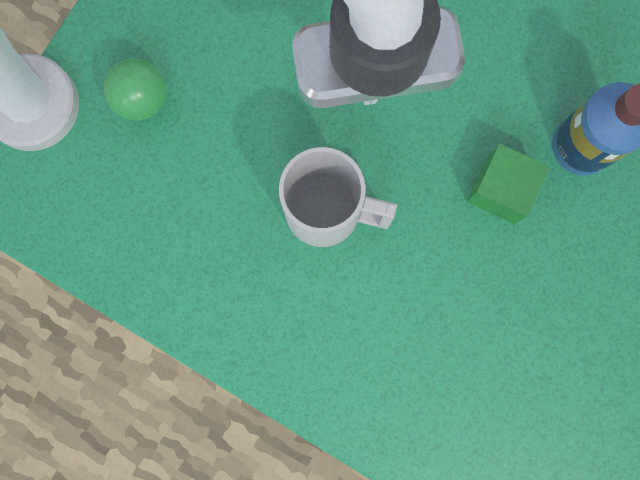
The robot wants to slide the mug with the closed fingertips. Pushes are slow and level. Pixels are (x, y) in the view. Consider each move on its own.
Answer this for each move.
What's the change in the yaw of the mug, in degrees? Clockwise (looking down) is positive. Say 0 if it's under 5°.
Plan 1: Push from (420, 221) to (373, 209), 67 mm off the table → 0
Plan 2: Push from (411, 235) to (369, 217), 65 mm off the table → 0
